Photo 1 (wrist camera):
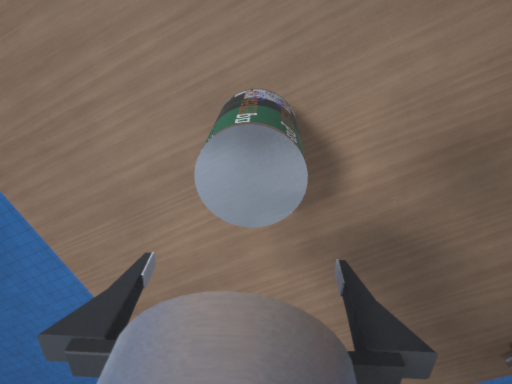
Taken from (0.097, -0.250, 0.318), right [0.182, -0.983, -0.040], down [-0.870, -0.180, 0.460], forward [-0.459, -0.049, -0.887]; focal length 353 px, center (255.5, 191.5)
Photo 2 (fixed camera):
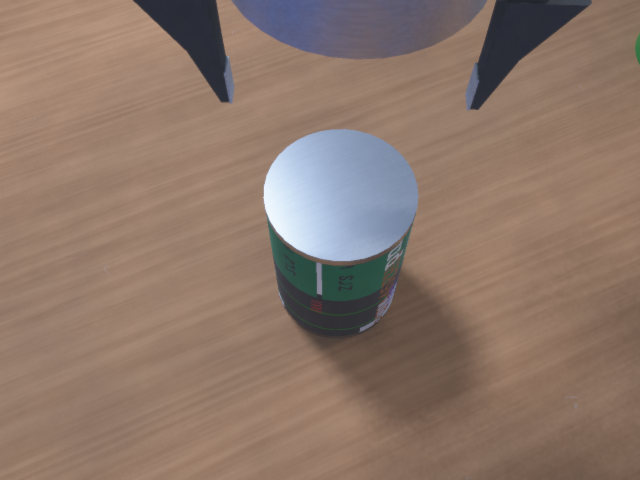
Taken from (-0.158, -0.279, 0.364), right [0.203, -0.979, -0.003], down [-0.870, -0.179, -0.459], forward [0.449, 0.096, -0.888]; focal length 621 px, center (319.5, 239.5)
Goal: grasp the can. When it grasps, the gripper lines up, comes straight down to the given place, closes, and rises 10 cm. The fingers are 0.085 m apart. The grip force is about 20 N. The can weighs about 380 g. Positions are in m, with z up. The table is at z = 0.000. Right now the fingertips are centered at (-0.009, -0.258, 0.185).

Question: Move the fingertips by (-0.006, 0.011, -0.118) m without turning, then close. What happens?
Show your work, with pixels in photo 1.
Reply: Open fingertips: (184, 166) and (294, 170)
Their height above the table: 0.068 m
Way in: a finger hits the can at (299, 191).
Answer: A finger hits the can on the way in.

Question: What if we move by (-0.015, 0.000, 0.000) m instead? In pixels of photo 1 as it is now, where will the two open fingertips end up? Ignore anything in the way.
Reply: (153, 282) and (326, 289)

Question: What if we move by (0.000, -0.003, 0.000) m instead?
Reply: (162, 259) and (342, 266)
